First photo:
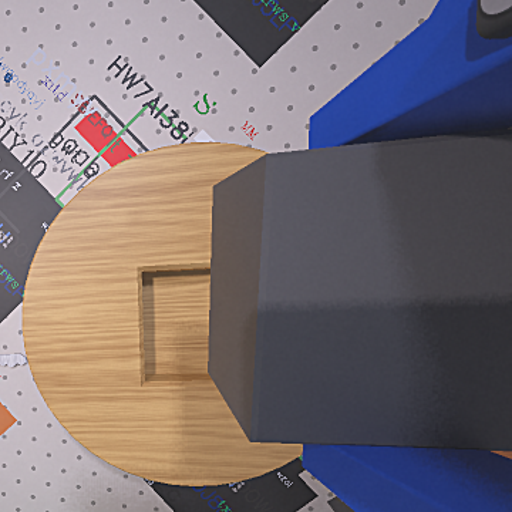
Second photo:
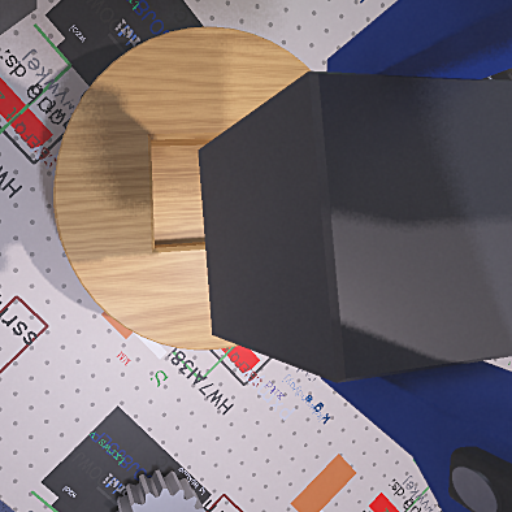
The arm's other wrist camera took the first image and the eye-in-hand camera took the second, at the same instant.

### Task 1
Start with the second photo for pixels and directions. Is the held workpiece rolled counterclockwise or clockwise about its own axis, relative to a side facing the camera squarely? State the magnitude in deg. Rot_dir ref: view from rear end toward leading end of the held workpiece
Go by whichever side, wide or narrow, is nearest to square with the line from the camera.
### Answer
Clockwise, 3 deg
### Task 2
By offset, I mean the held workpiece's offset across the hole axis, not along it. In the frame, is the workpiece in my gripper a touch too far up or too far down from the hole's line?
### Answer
down
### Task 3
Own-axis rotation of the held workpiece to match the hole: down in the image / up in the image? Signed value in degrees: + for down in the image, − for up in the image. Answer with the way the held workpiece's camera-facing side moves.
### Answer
0
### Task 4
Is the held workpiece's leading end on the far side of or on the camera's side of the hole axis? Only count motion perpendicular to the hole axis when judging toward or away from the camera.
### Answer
Camera's side
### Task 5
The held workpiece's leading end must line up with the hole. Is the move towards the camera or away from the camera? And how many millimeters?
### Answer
Away, 9.7 mm
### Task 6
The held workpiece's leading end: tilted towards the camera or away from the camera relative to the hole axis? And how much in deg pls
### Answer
Towards, 3 deg
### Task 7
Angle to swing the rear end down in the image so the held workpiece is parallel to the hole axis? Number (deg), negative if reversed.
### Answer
8
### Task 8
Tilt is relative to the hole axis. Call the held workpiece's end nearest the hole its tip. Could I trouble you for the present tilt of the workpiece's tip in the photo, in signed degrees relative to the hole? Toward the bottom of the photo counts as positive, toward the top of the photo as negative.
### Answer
+8°
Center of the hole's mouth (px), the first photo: (202, 325)
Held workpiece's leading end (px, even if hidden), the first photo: (312, 279)
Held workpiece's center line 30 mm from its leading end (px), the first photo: (402, 299)
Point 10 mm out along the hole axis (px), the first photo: (208, 327)
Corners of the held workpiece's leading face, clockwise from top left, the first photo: (215, 189), (437, 170), (407, 368), (210, 368)
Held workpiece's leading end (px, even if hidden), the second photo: (284, 237)
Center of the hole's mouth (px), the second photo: (205, 192)
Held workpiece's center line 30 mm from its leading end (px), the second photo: (409, 222)
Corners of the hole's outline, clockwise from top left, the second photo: (152, 138), (254, 136), (255, 241), (156, 248)
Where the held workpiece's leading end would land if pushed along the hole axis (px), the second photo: (186, 229)
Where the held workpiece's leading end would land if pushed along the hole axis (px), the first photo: (226, 284)
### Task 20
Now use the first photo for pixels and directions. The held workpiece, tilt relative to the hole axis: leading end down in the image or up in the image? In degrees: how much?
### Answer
Up, 8 deg
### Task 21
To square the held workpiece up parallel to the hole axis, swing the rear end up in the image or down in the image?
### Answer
Up
